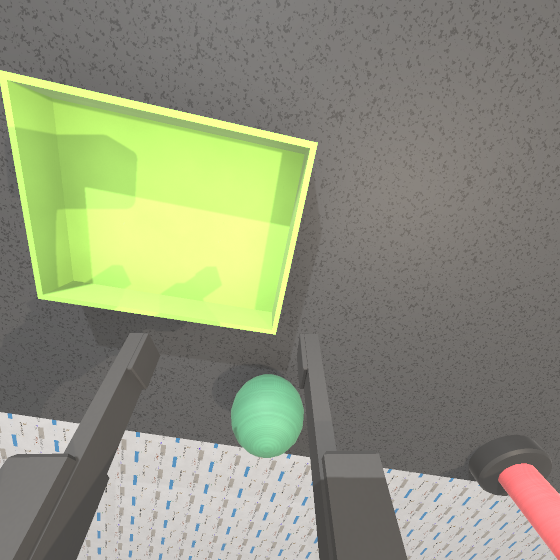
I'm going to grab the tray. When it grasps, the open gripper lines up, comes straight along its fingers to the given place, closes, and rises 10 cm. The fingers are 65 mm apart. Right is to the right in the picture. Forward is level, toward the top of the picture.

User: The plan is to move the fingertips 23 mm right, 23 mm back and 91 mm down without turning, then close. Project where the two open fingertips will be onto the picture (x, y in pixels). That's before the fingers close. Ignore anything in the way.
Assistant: (237, 301) and (314, 301)

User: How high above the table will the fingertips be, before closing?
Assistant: 24 mm

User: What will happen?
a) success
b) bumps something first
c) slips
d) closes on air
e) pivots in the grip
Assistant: a

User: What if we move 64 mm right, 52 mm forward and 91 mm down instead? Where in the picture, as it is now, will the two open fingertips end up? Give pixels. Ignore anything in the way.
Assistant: (286, 208) and (373, 210)

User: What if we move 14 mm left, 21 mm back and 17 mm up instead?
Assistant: (112, 412) and (267, 411)
